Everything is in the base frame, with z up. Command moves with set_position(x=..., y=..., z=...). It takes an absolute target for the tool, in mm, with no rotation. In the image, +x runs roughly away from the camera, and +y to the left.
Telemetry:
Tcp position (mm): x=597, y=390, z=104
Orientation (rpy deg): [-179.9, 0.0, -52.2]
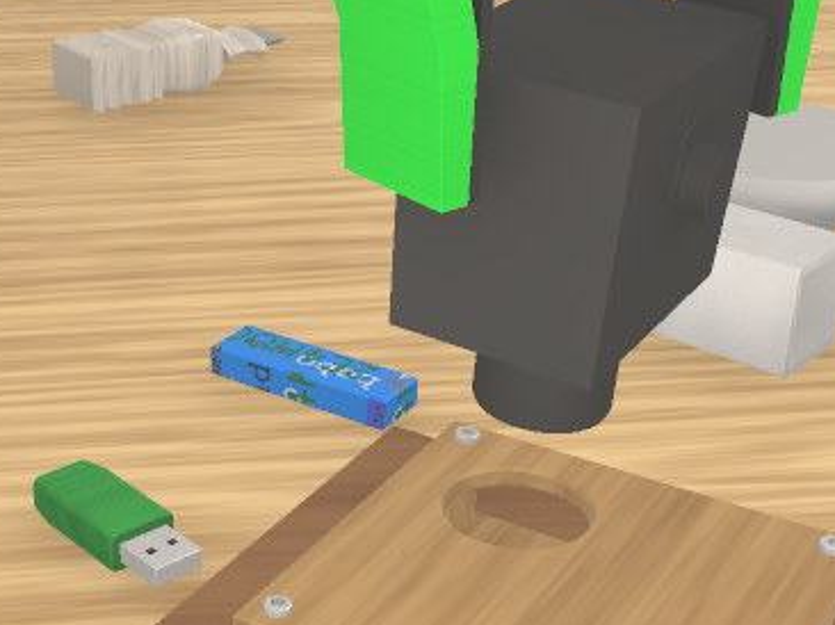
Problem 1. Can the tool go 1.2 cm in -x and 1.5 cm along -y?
set_position(x=585, y=375, z=104)

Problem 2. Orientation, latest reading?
[-179.9, 0.0, -52.2]

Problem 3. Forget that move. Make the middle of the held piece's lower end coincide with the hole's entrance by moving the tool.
set_position(x=603, y=392, z=78)
